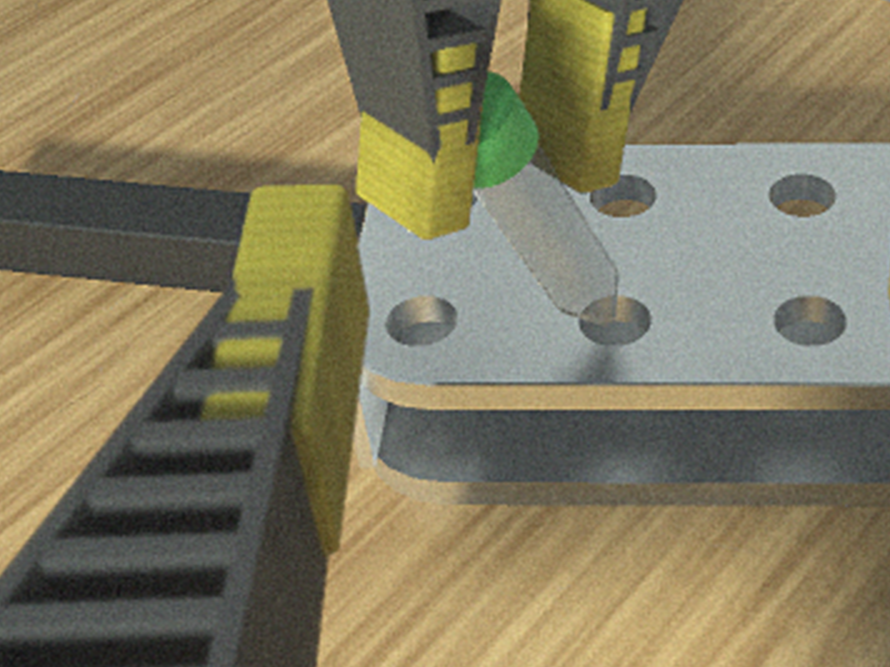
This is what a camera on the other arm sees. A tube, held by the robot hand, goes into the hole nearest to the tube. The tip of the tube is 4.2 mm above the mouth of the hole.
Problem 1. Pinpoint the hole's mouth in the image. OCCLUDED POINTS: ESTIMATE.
(615, 320)

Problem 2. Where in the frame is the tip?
(607, 318)

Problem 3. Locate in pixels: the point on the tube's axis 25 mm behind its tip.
(558, 245)

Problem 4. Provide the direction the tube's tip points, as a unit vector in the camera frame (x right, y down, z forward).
[0.33, 0.53, 0.78]

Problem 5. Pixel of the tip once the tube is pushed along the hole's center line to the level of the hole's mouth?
(608, 334)

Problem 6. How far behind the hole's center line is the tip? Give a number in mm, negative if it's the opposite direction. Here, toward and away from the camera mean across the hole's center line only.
-3.7

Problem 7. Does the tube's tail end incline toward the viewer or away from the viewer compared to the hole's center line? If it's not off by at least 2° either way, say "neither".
Toward

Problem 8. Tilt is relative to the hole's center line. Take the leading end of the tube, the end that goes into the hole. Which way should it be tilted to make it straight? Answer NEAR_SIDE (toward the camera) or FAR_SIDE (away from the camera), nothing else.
NEAR_SIDE

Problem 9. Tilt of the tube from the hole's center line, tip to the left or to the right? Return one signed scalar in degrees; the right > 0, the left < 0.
+18

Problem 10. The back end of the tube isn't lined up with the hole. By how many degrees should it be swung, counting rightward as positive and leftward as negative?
+18°
